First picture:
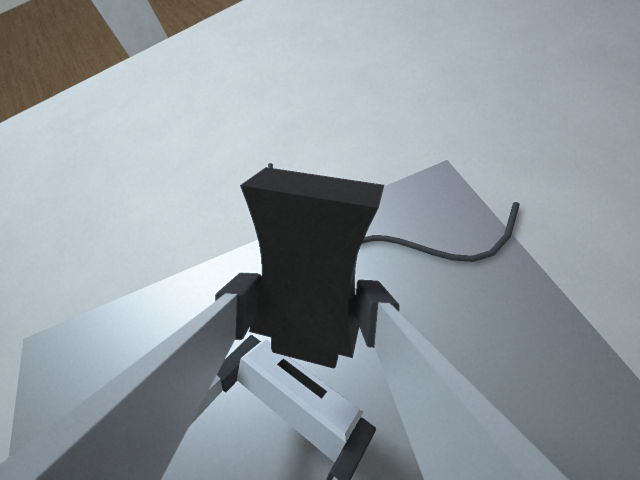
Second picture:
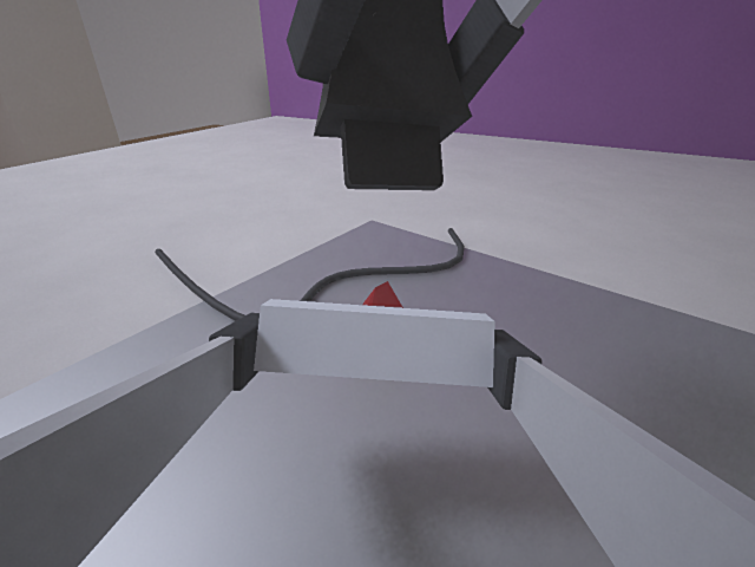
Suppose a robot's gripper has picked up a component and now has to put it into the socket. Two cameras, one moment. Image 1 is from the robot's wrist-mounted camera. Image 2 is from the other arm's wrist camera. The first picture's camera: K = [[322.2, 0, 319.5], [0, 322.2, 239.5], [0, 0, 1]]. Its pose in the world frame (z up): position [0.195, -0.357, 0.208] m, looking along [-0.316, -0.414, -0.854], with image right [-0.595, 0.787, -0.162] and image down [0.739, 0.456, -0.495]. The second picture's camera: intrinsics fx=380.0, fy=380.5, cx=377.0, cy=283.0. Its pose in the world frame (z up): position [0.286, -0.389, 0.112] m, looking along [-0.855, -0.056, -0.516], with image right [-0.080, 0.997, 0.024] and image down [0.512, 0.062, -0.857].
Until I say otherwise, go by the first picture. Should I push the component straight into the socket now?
Not yet. Swing the component's rear end 10° right and 2° away from the camera, pivoting on its tip. Roll it 18° clockwise, as seen from its rear end. Shift the component 1.6 mm right and 14.0 mm away from the camera. Then guide it straight in.
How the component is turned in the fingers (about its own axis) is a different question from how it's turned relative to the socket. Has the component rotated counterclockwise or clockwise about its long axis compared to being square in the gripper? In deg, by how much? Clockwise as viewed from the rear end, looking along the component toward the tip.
Clockwise, 14°
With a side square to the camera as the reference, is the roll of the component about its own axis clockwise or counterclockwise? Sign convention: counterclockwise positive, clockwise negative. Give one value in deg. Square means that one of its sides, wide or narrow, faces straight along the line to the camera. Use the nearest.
-14
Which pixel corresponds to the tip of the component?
(304, 356)
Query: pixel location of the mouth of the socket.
(301, 377)
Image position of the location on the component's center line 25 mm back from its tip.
(307, 305)
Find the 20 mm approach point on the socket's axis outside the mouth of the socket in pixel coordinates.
(311, 347)
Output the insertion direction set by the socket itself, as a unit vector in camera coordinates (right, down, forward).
[-0.24, 0.84, 0.48]
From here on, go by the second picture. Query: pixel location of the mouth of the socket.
(374, 307)
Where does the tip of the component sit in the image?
(395, 187)
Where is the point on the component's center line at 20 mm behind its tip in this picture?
(389, 107)
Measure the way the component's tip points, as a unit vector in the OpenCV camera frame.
[0.07, 1.00, -0.02]
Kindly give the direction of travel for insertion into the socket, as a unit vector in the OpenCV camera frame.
[-0.07, 0.99, -0.12]
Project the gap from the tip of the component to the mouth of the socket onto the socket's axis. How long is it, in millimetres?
29.3 mm
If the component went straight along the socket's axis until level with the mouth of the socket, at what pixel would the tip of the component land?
(387, 305)
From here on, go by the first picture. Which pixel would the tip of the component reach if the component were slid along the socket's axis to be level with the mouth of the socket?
(289, 403)
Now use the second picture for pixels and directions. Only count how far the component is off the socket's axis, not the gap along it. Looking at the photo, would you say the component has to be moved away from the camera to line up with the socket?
Yes
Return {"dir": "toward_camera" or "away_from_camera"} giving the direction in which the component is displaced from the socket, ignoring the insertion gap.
{"dir": "toward_camera"}
